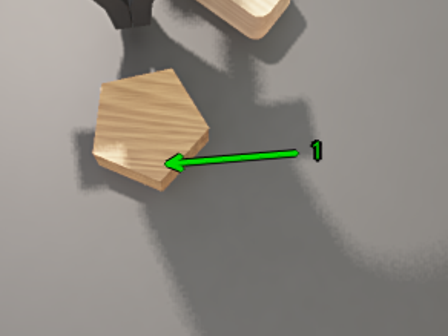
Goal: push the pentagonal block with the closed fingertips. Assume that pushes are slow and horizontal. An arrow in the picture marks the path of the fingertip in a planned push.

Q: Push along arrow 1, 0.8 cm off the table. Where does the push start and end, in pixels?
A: From [295, 153] to [168, 163]

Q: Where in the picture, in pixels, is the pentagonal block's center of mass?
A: [148, 129]

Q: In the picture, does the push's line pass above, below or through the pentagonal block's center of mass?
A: Below it

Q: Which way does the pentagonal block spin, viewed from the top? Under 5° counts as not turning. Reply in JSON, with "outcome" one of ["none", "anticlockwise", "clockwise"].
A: {"outcome": "clockwise"}
